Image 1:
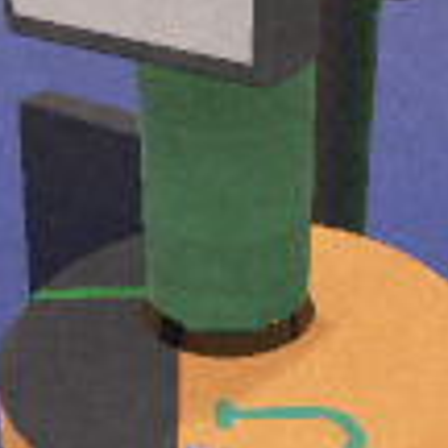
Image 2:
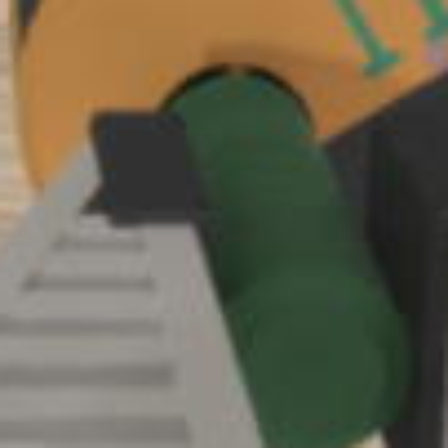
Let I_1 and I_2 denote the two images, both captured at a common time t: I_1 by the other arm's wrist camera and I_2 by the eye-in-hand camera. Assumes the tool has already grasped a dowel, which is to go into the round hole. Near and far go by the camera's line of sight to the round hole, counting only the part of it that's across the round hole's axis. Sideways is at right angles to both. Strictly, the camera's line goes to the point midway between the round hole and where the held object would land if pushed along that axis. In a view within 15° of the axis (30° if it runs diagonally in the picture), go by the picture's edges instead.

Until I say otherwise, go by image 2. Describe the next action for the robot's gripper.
It's lined up and straight, so slide it straight in.
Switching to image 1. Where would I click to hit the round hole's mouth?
[228, 308]
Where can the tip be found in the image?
[228, 306]
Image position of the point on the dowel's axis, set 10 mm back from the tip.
[227, 195]
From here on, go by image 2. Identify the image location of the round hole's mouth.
[231, 144]
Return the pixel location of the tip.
[231, 145]
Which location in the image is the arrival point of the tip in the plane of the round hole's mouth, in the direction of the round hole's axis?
[231, 144]
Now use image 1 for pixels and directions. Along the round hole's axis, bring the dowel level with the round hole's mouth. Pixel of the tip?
[228, 308]
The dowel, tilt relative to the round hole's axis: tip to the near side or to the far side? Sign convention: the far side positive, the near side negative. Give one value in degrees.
0
